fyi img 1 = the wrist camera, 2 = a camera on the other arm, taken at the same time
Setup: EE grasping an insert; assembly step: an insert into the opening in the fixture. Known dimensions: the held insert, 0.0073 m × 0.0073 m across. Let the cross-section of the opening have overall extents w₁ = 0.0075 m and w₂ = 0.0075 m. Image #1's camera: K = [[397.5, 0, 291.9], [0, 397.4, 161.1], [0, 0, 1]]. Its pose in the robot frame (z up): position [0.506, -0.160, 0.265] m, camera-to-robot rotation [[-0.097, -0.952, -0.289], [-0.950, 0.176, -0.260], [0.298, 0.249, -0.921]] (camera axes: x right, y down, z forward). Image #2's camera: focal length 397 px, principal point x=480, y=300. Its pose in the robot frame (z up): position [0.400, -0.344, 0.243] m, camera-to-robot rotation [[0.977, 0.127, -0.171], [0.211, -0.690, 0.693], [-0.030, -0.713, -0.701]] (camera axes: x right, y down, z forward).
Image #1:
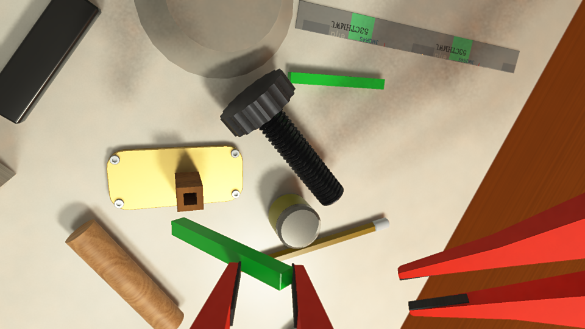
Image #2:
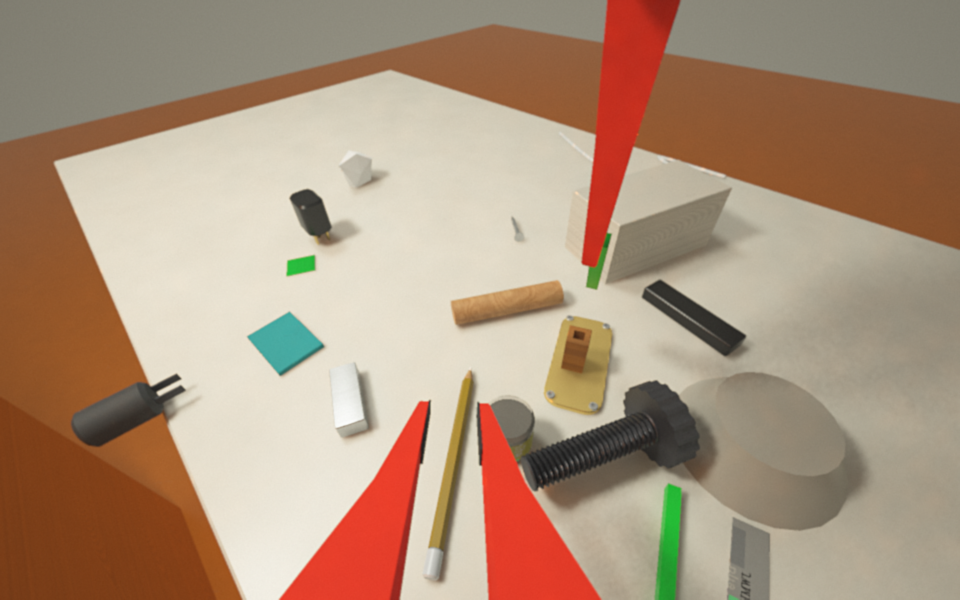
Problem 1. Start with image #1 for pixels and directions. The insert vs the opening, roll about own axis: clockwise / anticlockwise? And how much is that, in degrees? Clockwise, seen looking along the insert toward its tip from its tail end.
clockwise, 2°

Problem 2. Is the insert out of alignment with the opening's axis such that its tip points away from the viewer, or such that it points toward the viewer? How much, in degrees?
toward, 3°

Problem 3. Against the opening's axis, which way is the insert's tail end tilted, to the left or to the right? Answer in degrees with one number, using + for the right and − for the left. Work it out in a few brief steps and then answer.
Tip at x=177, y=225
50 mm back along its center line: x=248, y=260
If it were straight, that would be at x=181, y=278
The difference has a component of 69.6 px to the right
At about 2.6 px/mm, that's 69.6 / 2.6 = 26.8 mm
Its tail end leans asin(26.8 / 50) = 32° that way, so its tip points to the left
Answer: 32

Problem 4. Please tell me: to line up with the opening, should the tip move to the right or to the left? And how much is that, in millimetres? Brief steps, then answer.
Tip at x=177, y=225, opening at x=190, y=198
Gap along the axis ≈ 40.3 mm
Pushed straight in, it lands at x=175, y=198
Its miss has a component of 14.7 px to the left
Scale that way ≈ 1.77 px/mm
Offset = 14.7 / 1.77 = 8.3 mm
Answer: right, 8.3 mm
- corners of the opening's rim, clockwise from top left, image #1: x=183, y=193, x=196, y=192, x=197, y=204, x=184, y=205
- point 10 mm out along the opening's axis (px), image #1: x=191, y=204
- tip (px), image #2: x=592, y=283
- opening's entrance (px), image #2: x=579, y=335
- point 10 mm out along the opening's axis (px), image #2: x=581, y=325
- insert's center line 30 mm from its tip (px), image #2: x=596, y=268
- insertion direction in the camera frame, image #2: [0.03, 0.71, 0.70]
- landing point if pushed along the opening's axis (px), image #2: x=583, y=326
